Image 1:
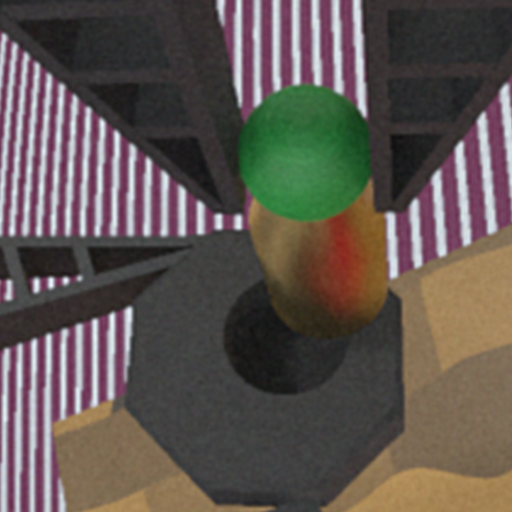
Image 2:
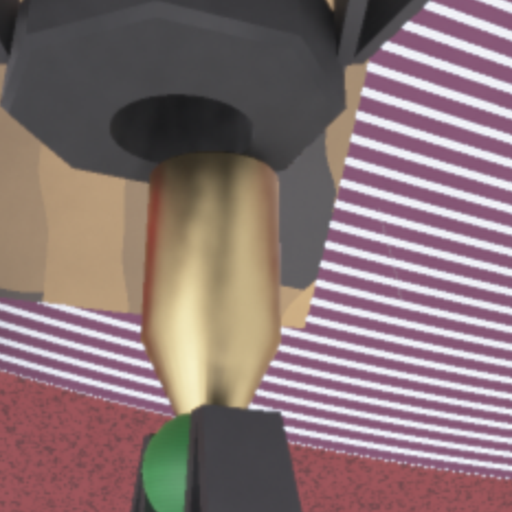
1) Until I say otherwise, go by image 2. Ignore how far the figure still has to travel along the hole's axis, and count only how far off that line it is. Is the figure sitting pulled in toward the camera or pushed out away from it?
Pushed out away from the camera, 9.3 mm.

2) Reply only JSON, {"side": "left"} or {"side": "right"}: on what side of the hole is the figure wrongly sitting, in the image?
{"side": "right"}

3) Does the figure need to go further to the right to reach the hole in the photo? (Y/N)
N

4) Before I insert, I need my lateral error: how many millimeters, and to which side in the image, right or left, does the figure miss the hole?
5.0 mm, right
